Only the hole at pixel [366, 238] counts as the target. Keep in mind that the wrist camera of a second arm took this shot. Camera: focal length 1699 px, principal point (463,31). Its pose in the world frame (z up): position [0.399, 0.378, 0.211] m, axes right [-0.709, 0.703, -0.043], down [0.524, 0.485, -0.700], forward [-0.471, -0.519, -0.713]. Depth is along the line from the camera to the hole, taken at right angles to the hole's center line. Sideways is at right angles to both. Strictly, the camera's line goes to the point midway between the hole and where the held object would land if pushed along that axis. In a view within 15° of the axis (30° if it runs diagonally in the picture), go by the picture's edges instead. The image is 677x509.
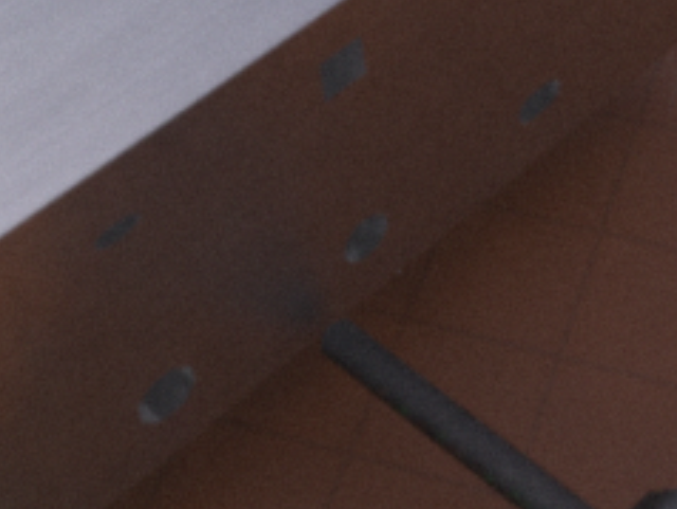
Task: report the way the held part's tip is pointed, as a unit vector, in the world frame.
[0.02, -1.00, -0.08]
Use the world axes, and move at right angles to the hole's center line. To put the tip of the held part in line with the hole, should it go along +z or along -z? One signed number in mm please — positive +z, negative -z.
9
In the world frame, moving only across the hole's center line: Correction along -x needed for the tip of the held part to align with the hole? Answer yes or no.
Yes
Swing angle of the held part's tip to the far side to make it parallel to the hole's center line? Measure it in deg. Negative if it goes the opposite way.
-4
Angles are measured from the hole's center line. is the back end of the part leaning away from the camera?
no
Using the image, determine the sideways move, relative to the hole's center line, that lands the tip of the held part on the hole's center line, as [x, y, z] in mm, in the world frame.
[-7.7, 0.0, 9.0]
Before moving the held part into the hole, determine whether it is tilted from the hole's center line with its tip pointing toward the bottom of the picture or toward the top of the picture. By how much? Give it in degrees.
Down, 3°
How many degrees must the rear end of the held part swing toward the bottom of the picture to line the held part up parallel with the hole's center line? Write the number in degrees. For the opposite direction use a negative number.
3
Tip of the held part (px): (332,334)
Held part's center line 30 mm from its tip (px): (526,485)
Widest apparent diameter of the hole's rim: 57 px
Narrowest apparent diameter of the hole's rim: 28 px
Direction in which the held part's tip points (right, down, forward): [-0.71, -0.42, 0.56]
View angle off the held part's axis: 58°
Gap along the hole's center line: 2 mm
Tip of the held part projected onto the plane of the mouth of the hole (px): (322,325)
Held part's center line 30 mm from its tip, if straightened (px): (524,501)
